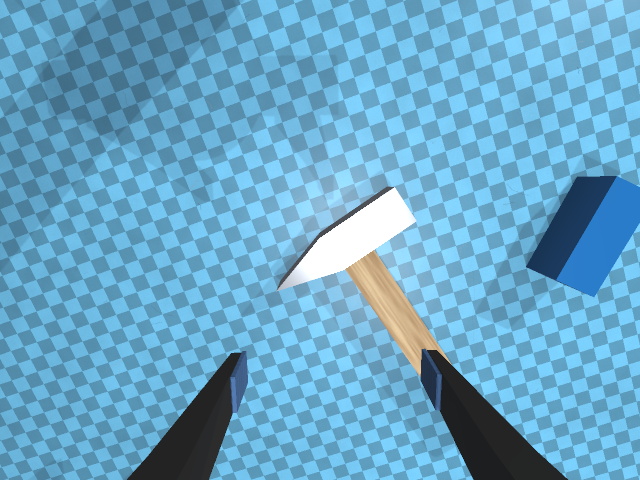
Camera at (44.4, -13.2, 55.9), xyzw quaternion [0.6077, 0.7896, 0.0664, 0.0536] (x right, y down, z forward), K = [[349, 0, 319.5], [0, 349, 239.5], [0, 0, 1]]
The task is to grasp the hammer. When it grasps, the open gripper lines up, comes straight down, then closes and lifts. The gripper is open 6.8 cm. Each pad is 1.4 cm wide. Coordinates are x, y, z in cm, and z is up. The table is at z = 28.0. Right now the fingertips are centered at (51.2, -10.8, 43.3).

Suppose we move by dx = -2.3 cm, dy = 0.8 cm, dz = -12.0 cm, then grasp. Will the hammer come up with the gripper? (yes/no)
no
